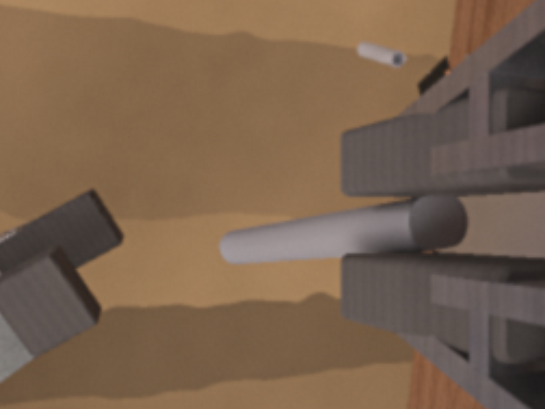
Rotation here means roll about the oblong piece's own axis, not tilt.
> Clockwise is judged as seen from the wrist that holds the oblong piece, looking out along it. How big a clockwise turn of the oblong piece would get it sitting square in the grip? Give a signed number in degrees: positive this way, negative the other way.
7
